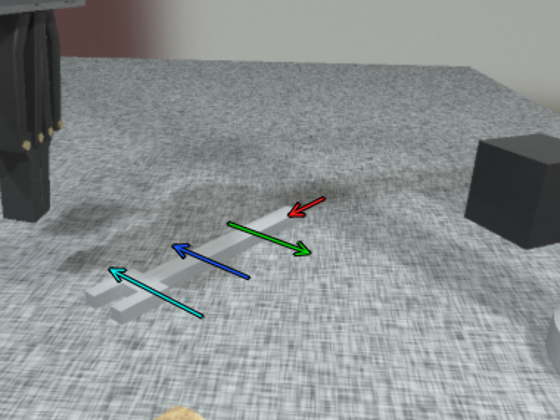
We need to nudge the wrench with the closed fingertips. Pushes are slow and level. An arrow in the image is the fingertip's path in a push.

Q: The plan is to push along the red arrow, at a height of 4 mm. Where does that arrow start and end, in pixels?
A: From [323, 198] to [290, 214]

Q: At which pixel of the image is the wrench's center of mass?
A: [206, 256]

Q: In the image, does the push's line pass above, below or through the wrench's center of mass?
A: Through it

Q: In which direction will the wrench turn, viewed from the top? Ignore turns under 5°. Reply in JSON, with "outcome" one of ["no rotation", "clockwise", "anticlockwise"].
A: {"outcome": "no rotation"}
